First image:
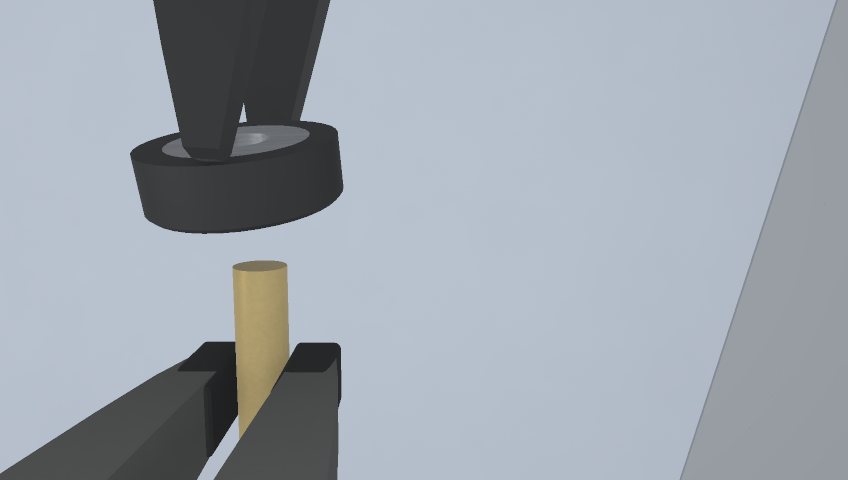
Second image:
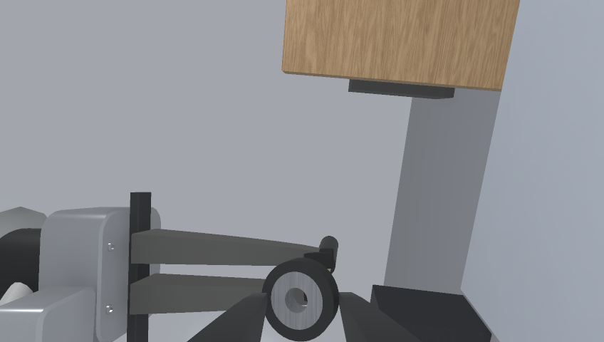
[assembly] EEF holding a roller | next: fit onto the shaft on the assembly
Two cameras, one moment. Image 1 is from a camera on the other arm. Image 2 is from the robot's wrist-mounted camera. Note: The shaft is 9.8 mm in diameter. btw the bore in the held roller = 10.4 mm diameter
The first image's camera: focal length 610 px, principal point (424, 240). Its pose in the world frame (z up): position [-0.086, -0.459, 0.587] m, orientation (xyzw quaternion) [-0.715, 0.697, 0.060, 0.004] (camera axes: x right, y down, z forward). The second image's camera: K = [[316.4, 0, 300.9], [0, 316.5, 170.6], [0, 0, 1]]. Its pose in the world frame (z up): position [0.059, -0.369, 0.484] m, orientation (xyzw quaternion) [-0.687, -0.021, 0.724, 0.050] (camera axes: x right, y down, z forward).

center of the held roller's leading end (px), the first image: (247, 200)
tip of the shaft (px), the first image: (260, 265)
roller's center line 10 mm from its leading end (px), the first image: (238, 143)
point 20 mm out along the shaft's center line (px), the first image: (256, 156)
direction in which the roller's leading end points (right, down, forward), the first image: [0.05, 0.93, 0.37]
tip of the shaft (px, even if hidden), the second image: (317, 287)
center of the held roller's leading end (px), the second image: (304, 294)
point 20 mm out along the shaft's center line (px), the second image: (313, 301)
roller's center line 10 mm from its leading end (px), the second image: (296, 300)
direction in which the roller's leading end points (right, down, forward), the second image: [0.34, 0.12, 0.93]
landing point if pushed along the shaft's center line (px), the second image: (307, 285)
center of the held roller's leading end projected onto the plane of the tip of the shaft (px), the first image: (250, 271)
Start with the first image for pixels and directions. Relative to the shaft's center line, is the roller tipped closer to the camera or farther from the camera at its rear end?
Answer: closer
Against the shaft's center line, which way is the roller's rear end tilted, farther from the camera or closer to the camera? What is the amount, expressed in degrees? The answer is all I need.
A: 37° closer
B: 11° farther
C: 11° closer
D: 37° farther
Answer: C
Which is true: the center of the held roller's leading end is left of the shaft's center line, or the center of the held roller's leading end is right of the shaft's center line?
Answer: left
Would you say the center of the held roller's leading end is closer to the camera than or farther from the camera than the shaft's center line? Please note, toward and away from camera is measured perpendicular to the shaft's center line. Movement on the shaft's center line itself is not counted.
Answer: closer
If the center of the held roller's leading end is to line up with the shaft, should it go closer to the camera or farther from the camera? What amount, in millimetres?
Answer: farther, 4.5 mm
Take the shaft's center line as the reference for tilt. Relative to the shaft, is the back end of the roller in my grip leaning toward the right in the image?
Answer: No
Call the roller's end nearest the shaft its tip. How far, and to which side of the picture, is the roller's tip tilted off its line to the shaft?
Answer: 7° to the right
